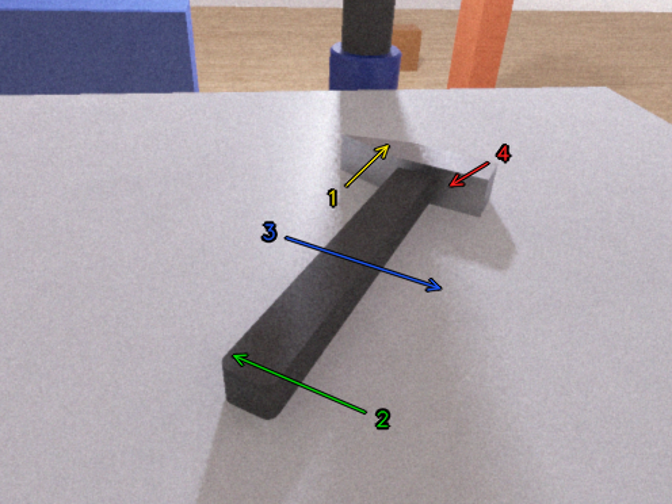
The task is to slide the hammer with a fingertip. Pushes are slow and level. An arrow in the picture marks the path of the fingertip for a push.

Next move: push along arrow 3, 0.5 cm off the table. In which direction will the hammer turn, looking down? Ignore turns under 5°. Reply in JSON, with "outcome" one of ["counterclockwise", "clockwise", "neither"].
{"outcome": "counterclockwise"}
